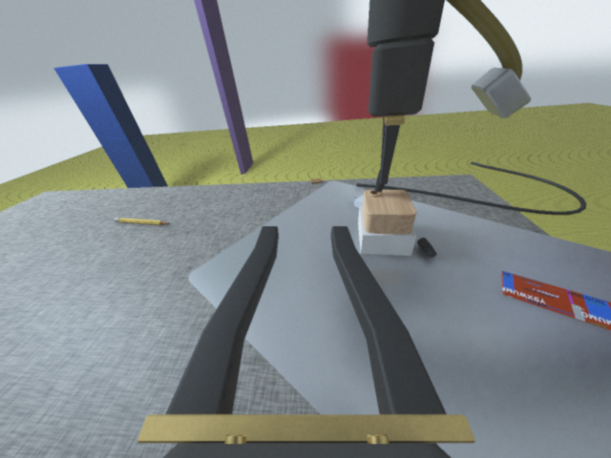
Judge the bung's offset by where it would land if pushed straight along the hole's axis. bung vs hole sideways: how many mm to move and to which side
4 mm, left
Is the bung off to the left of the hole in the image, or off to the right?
It's off to the right.
